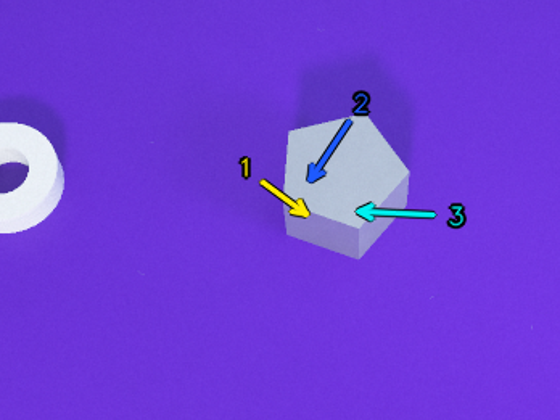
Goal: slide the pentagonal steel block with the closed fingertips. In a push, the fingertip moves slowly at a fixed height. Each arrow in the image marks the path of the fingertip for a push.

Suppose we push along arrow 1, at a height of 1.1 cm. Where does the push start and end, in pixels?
From (262, 182) to (306, 213)

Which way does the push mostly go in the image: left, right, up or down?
right

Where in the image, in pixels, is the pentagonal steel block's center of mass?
(341, 186)

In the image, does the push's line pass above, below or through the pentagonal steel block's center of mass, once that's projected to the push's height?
Below it

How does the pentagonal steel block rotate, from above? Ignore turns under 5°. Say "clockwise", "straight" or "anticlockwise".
anticlockwise
